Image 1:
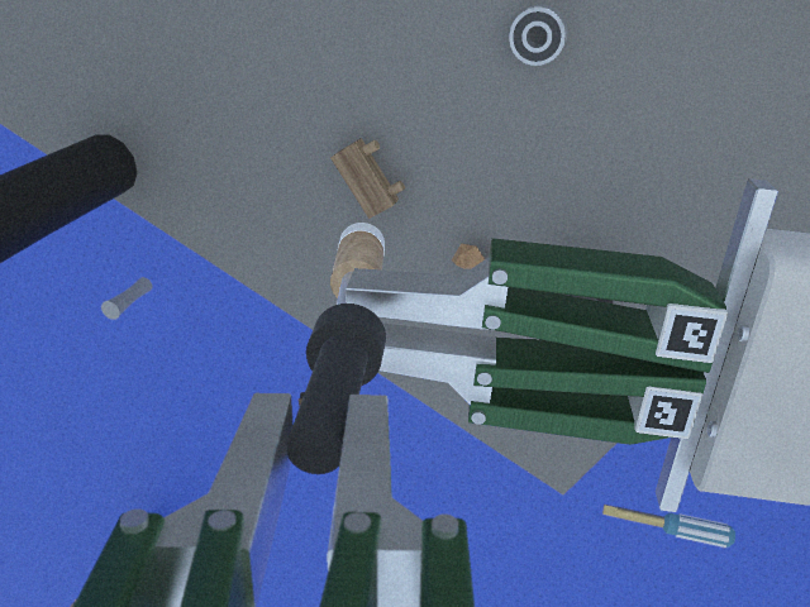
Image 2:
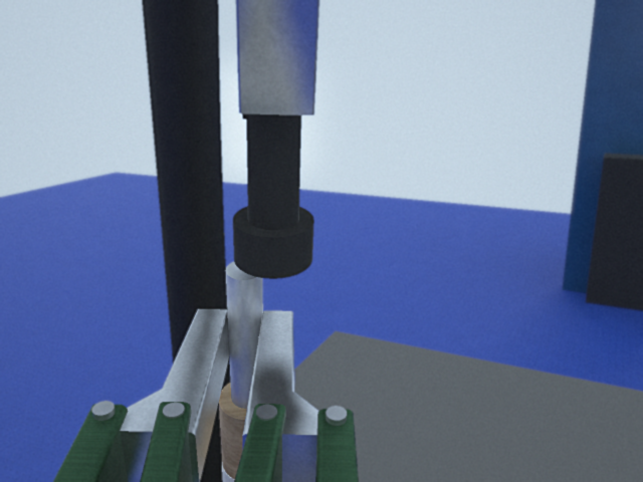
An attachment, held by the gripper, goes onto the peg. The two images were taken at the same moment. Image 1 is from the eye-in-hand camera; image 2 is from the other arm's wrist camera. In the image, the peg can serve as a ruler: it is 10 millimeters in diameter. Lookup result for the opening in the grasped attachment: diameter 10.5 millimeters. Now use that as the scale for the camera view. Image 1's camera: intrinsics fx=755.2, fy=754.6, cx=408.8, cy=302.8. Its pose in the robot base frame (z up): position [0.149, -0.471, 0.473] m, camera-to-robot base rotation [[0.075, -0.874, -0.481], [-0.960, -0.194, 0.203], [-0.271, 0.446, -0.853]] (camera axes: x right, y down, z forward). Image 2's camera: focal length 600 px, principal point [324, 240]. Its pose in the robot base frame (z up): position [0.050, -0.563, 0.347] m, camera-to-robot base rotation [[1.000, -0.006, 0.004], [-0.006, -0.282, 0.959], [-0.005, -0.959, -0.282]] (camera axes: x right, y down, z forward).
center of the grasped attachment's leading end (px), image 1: [350, 335]
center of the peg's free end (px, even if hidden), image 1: [343, 350]
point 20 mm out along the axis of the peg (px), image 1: [337, 387]
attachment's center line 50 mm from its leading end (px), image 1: [318, 440]
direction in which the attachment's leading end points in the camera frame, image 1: [0.07, -0.43, 0.90]
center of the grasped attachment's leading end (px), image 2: [273, 259]
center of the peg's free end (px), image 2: [244, 269]
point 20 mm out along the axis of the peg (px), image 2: [242, 204]
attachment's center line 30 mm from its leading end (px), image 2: [273, 150]
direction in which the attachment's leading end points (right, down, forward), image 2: [-0.04, 0.88, 0.46]
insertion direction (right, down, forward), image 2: [-0.05, 0.85, 0.52]
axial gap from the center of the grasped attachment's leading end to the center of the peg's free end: 5 mm
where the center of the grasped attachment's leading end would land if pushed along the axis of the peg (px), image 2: [273, 274]
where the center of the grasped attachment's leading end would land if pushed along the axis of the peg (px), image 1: [351, 327]

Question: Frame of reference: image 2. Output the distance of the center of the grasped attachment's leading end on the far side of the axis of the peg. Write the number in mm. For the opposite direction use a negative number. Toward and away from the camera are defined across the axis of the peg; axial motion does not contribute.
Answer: -3

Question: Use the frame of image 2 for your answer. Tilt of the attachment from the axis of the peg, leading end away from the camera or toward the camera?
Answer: toward

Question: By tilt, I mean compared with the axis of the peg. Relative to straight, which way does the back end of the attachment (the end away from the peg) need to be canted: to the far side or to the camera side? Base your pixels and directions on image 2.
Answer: Camera side

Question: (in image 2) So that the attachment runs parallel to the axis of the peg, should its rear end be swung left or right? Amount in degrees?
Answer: 0°

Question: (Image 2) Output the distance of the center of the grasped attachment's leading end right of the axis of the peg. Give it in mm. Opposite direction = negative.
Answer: 8

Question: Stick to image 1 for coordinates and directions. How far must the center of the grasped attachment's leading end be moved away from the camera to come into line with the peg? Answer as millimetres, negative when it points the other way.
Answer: 8
